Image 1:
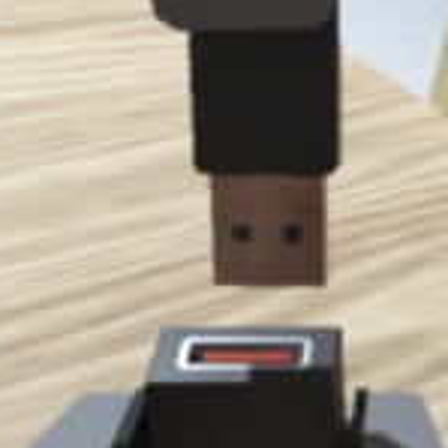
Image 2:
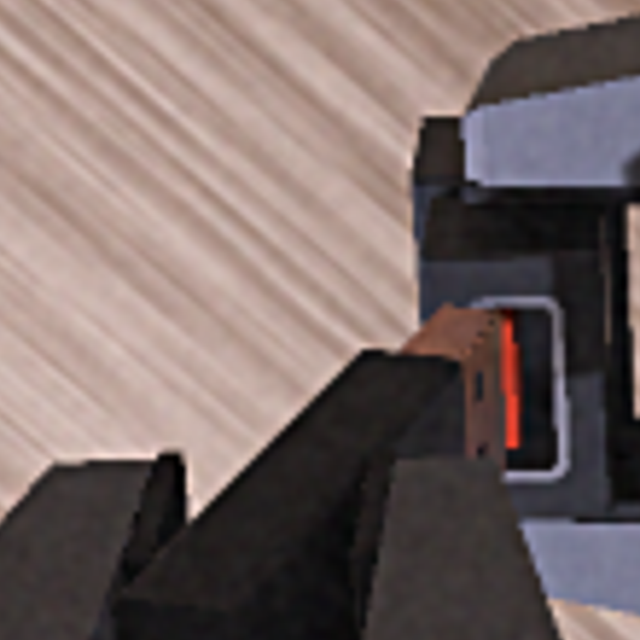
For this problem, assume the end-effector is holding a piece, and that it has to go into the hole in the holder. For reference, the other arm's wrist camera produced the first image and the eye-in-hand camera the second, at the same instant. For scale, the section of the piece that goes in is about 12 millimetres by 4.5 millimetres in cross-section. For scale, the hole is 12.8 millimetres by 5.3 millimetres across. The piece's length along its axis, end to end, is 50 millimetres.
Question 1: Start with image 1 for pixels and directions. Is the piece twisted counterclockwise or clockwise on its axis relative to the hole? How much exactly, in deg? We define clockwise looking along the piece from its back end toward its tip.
clockwise, 2°
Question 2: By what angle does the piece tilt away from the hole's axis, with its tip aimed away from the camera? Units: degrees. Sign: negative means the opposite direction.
-15
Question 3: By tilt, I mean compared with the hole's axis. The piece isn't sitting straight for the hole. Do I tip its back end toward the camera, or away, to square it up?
Toward
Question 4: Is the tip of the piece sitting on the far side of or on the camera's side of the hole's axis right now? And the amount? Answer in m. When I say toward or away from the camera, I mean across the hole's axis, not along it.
far side, 0.0021 m
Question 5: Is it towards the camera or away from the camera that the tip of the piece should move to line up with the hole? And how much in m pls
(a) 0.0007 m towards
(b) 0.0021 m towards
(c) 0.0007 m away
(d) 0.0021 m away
b
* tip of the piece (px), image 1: (271, 283)
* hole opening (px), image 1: (245, 353)
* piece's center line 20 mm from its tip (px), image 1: (266, 92)
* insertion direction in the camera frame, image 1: [0.00, 0.82, 0.58]
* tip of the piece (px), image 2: (474, 388)
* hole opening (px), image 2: (518, 389)
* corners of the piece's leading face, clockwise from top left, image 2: (440, 304), (503, 310), (508, 471), (446, 465)
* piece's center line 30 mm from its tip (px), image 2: (315, 571)
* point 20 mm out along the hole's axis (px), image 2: (507, 506)
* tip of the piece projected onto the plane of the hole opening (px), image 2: (479, 349)
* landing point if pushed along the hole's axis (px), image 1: (276, 341)
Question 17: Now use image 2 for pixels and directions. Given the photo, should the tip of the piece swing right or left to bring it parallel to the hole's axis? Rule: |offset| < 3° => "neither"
left
